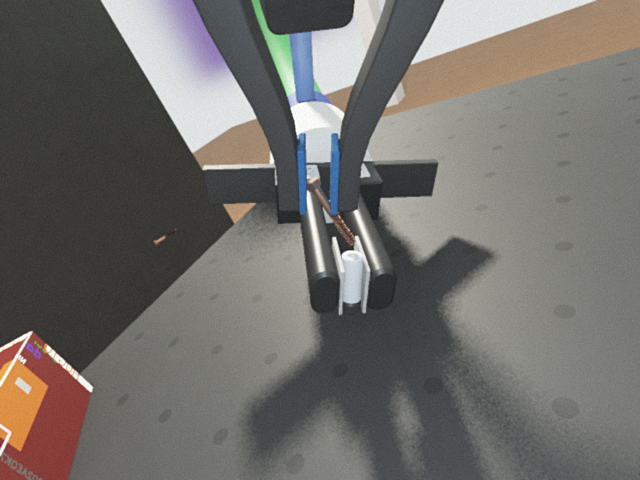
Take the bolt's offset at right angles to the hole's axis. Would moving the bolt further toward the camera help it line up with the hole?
Yes
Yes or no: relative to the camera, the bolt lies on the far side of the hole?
Yes
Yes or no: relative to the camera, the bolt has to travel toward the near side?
Yes
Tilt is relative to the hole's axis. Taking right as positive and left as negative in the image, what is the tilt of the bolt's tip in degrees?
33.3°
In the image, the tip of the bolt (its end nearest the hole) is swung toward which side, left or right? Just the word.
right
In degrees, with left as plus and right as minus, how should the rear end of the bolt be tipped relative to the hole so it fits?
-33.3°
